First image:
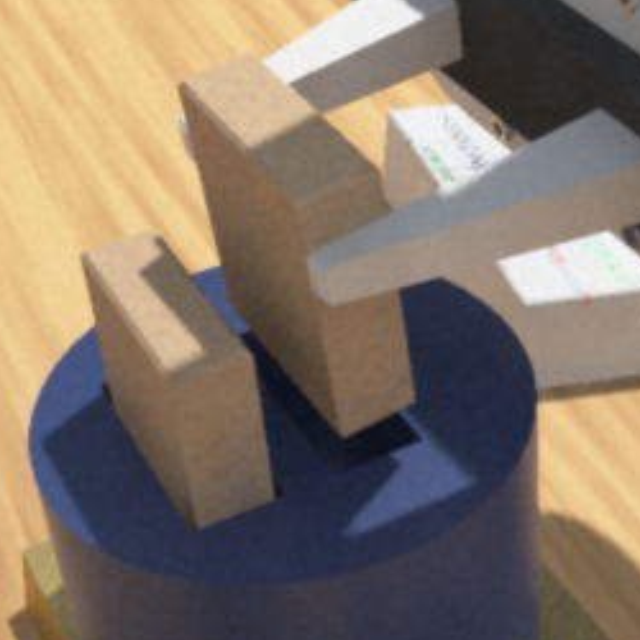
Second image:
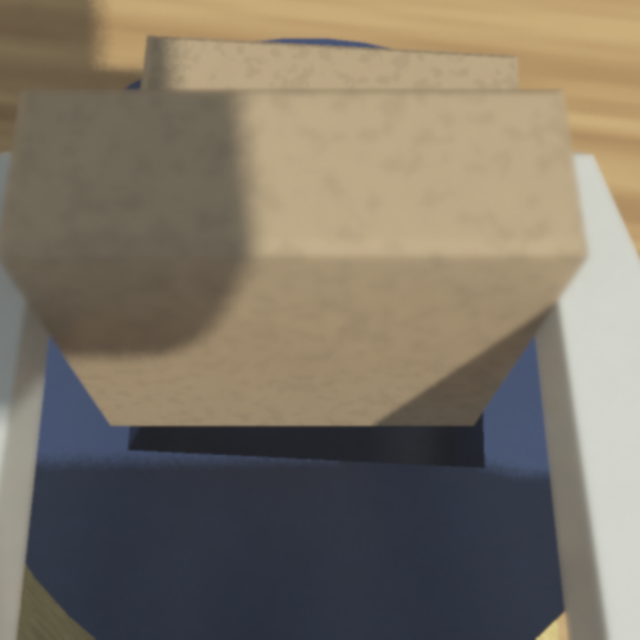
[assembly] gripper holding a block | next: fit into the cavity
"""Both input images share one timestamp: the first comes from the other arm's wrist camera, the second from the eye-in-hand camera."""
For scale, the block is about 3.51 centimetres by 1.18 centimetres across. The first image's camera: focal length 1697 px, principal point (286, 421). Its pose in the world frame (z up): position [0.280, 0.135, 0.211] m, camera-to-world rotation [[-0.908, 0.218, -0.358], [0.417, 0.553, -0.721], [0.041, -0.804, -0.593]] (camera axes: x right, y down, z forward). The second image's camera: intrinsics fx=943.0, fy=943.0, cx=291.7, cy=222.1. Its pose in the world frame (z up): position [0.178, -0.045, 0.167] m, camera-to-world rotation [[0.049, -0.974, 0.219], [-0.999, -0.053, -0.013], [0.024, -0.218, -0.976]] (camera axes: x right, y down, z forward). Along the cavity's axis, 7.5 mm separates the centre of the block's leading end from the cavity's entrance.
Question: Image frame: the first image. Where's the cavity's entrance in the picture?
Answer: (321, 386)

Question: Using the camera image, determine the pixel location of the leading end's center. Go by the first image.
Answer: (319, 356)

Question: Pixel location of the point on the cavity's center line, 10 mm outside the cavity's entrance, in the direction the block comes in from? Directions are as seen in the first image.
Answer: (315, 333)

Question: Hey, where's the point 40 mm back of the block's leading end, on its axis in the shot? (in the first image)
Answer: (274, 129)

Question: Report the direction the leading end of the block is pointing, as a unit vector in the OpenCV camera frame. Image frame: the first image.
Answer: [0.16, 0.71, 0.69]

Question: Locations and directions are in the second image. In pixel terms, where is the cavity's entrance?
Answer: (309, 391)

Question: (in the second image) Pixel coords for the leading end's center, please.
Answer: (292, 369)

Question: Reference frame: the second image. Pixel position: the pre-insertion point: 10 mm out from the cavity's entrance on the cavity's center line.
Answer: (314, 370)

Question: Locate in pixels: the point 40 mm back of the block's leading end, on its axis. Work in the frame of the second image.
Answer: (292, 173)

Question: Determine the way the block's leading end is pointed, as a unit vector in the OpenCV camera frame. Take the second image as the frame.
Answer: [0.00, 0.45, 0.90]

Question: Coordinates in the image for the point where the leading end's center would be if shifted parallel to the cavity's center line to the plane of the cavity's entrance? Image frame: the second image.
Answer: (289, 385)

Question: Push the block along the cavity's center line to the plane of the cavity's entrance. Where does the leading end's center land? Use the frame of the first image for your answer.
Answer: (324, 395)

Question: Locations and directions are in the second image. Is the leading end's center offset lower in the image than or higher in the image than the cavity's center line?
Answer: higher

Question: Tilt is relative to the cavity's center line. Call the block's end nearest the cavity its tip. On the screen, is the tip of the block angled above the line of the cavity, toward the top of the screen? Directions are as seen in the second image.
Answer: No

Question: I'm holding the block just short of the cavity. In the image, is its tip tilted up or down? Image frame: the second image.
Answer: Down

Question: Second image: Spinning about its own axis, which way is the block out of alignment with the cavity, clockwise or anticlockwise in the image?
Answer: It's out anticlockwise.

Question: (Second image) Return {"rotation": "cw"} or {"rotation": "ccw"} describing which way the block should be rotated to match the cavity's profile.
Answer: {"rotation": "cw"}

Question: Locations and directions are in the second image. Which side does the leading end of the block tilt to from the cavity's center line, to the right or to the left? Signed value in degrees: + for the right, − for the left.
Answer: +2

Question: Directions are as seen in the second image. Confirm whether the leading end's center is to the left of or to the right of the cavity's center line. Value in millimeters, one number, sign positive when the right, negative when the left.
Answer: -2.1

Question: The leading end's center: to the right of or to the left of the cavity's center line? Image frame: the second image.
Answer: left

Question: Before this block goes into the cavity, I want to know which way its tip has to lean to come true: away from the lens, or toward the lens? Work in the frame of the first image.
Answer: Toward the lens

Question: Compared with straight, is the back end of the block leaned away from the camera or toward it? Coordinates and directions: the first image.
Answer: Toward the camera
